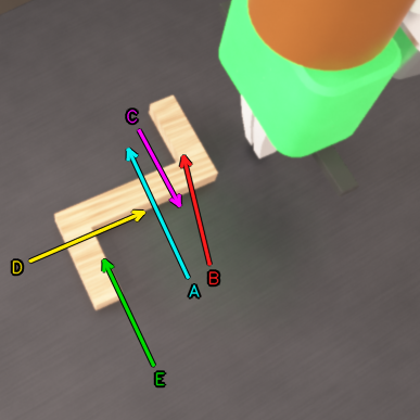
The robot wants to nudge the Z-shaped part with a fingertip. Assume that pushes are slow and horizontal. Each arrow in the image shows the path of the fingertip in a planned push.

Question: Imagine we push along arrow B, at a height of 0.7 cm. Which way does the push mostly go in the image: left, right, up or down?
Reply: up

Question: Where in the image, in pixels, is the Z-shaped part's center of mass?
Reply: [136, 196]

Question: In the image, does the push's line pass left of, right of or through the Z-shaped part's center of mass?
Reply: Right of it

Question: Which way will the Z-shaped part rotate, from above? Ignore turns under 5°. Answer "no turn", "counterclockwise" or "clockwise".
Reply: counterclockwise
